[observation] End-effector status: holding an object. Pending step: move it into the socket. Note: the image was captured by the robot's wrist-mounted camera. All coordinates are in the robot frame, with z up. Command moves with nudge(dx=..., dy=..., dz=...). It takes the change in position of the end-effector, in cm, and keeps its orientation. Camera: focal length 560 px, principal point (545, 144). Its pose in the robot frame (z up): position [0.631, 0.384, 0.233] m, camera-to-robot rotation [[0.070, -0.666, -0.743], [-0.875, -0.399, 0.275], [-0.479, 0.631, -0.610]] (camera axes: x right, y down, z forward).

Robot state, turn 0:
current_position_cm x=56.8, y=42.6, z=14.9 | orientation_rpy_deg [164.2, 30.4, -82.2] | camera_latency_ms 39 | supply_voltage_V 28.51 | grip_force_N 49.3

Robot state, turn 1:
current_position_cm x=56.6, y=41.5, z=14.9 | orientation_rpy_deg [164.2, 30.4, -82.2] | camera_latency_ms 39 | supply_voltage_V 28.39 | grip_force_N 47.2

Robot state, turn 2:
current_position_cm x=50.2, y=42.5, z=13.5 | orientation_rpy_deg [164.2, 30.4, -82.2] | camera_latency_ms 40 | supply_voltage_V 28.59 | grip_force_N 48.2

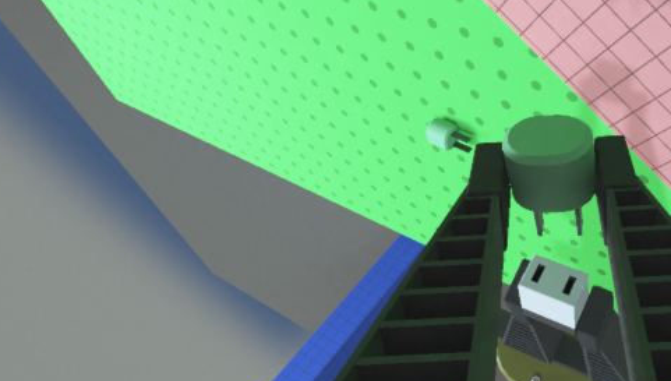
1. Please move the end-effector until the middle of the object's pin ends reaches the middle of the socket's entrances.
nudge(dx=-3.7, dy=0.0, dz=-0.2)

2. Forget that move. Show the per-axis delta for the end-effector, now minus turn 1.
x=-6.4, y=1.0, z=-1.4
